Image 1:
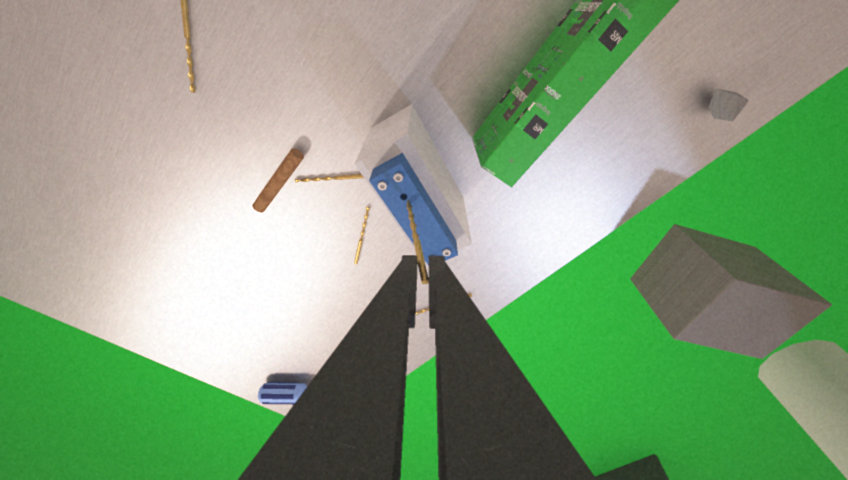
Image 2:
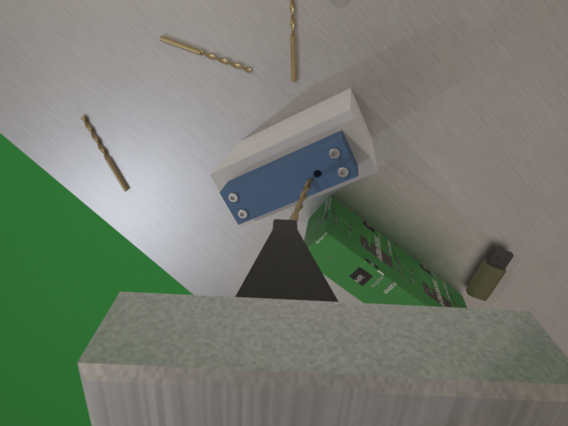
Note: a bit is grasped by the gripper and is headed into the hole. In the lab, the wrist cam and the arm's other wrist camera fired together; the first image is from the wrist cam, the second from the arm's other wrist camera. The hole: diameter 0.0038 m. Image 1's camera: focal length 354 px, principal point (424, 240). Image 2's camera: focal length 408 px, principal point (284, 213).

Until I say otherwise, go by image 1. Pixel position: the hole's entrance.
(403, 197)

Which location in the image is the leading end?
(408, 202)

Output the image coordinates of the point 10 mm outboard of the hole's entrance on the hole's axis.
(402, 206)

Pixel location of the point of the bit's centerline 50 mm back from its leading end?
(422, 268)

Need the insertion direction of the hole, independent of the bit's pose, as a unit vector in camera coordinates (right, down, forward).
[0.01, -0.56, 0.83]

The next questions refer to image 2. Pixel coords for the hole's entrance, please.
(317, 174)

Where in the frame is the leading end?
(310, 179)

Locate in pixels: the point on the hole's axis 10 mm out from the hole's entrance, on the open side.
(316, 182)

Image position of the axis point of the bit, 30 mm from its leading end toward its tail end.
(295, 215)

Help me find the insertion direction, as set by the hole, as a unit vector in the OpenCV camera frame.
[0.14, -0.43, 0.89]

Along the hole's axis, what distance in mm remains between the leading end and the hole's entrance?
0 mm

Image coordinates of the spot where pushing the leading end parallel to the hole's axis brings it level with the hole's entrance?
(310, 179)

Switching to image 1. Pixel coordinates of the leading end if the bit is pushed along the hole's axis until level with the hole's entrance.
(408, 202)

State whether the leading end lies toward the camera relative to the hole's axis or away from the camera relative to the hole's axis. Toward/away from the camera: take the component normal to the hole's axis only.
away

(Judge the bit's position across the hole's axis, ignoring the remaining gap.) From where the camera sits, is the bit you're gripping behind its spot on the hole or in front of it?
Behind

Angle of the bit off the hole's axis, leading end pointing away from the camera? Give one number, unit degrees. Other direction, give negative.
-5

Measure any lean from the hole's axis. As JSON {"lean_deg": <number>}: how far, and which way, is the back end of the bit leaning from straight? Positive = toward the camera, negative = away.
{"lean_deg": -5}

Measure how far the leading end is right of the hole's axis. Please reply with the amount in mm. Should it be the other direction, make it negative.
+3

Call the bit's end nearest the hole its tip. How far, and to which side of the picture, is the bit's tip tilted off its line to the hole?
10° to the left
